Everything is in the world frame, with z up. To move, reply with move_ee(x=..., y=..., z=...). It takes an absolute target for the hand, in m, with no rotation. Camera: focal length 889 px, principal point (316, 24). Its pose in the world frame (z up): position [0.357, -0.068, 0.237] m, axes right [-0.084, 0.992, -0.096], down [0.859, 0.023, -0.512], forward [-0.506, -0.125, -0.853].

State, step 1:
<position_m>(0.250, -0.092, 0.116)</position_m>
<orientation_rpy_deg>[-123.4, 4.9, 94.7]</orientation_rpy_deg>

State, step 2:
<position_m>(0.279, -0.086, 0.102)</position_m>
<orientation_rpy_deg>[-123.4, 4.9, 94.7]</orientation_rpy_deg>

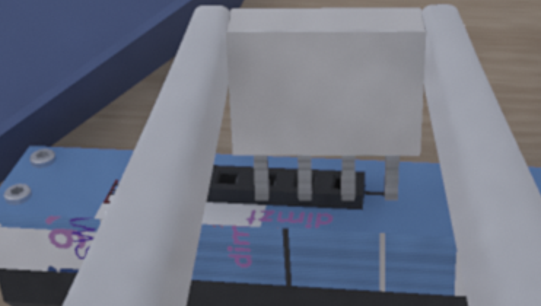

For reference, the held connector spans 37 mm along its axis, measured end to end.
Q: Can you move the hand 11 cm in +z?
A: move_ee(x=0.279, y=-0.086, z=0.212)

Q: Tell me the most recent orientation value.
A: [-123.4, 4.9, 94.7]

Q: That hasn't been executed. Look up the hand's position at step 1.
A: (0.250, -0.092, 0.116)

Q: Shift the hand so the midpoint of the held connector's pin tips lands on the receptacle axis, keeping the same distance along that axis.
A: move_ee(x=0.268, y=-0.096, z=0.095)
